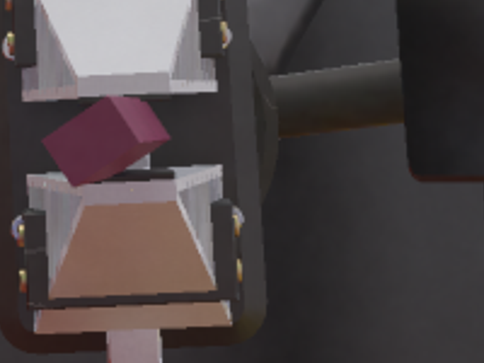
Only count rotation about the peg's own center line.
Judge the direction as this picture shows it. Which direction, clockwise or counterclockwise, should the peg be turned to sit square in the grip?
Clockwise
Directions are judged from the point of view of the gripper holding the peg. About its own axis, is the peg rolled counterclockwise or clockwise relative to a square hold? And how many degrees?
31° clockwise
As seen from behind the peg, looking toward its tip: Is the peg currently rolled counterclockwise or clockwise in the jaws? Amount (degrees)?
31° clockwise
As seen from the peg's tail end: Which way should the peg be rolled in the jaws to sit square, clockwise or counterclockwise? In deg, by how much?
31° counterclockwise
